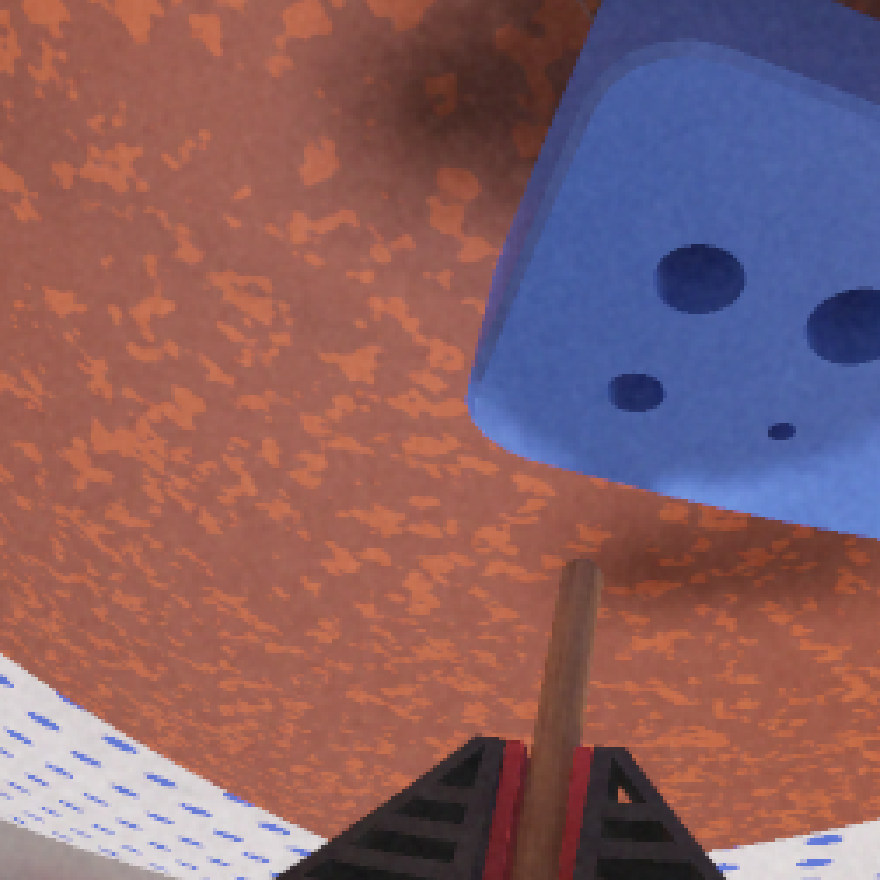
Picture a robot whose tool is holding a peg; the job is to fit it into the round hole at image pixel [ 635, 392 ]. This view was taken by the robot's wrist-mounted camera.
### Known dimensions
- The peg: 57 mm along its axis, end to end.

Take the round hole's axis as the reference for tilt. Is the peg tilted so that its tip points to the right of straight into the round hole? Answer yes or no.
yes
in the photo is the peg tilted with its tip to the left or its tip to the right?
right
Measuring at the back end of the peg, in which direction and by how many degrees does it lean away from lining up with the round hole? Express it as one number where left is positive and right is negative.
+4°
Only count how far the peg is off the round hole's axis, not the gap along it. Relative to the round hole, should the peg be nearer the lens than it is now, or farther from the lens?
Nearer
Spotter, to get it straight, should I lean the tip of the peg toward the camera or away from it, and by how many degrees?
Toward the camera, 6°
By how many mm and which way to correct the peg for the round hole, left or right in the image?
5.5 mm right
